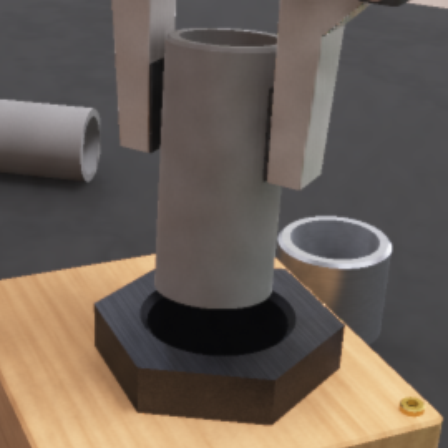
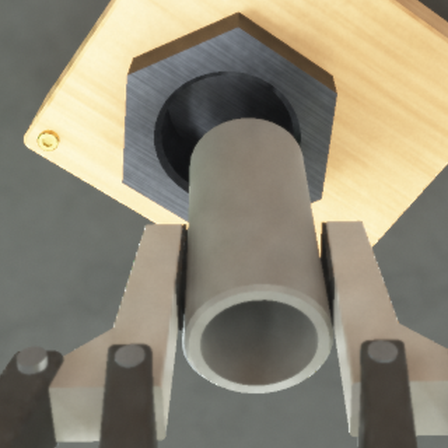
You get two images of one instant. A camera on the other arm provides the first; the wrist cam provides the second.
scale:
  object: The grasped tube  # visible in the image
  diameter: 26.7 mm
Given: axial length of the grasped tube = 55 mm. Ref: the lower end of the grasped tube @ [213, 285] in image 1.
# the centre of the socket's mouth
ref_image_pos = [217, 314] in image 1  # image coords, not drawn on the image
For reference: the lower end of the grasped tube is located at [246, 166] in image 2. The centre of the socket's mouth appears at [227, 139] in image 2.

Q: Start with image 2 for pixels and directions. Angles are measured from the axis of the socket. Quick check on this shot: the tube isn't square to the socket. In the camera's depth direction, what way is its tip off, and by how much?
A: Toward the camera, 6°
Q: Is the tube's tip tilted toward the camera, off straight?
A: Yes.
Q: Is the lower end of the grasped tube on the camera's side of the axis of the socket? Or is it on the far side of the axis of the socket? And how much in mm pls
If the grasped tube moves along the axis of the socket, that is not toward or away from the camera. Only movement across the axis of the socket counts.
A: Far side, 5.3 mm
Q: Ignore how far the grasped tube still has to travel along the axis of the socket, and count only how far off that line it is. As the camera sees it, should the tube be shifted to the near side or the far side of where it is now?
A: the near side
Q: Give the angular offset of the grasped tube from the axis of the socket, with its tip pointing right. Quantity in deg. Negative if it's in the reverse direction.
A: -2
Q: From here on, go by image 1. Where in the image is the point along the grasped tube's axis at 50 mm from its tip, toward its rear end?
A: [228, 63]
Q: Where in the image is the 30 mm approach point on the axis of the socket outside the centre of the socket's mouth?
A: [223, 190]
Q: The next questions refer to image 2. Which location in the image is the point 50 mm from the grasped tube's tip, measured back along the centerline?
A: [257, 322]
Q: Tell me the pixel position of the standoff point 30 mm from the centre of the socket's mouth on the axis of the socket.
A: [224, 205]
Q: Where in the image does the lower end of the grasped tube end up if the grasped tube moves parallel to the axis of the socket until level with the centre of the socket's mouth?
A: [246, 160]
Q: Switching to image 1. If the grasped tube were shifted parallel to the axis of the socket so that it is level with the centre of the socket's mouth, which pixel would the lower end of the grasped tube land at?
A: [212, 298]
